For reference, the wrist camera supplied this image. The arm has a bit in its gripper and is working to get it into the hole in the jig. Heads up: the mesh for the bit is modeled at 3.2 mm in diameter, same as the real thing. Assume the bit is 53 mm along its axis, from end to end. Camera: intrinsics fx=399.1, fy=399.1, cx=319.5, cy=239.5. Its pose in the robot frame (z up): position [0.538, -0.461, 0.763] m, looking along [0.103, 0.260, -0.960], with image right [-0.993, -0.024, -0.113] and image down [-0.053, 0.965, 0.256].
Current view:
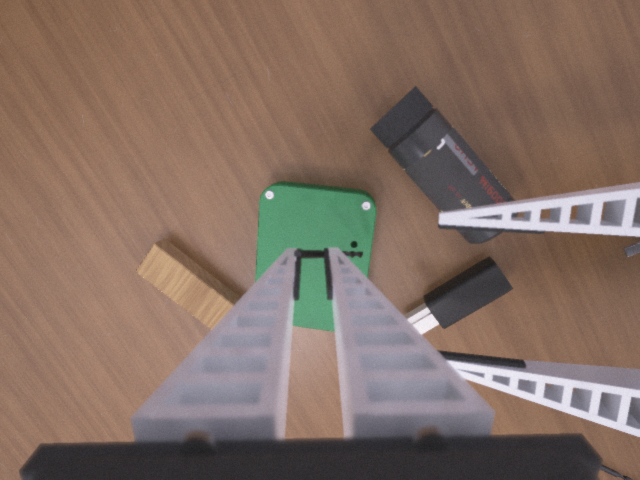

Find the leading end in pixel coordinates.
(361, 254)
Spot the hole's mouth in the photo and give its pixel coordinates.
(354, 244)
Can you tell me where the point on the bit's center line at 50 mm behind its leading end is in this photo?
(301, 254)
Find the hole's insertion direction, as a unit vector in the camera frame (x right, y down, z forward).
[0.11, -0.26, 0.96]
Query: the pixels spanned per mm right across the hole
2.0
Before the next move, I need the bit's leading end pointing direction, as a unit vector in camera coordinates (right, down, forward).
[0.54, 0.04, 0.84]
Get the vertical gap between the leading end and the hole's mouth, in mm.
11.5 mm
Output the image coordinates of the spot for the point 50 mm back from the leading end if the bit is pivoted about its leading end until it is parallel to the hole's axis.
(359, 295)
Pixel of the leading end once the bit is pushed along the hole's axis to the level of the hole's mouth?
(361, 248)
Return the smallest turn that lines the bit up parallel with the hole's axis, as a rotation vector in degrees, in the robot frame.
[-14, -27, 0]
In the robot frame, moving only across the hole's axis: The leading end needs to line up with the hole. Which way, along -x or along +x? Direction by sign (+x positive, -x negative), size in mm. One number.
3.9
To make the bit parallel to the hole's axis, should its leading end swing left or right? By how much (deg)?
Left, 27°
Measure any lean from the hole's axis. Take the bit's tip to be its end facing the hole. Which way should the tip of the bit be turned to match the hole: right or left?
Left
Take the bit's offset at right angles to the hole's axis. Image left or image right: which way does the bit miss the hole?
Image right
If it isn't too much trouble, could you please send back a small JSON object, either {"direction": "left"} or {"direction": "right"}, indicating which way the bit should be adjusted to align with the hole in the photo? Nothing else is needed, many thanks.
{"direction": "left"}
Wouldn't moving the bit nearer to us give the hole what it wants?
Yes
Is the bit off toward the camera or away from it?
away
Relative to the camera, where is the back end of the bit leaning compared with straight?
Toward the camera
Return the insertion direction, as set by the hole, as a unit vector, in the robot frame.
[0.00, 0.00, -1.00]
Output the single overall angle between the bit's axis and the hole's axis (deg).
31°
